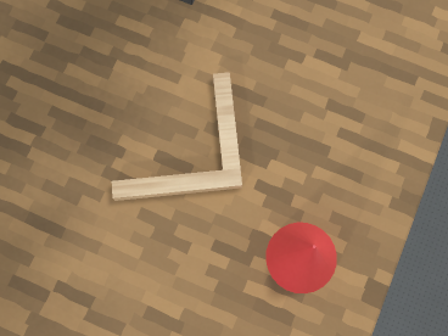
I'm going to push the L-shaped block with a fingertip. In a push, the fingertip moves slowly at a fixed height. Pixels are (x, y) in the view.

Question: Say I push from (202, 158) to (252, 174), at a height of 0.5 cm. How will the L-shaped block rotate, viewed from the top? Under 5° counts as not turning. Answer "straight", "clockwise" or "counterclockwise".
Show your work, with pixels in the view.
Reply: In the view, it goes mostly right.
The center of mass is at (199, 156).
The push's line passes through the center of mass.
Pushing right, through the center of mass, slides it with almost no turn.
Answer: straight
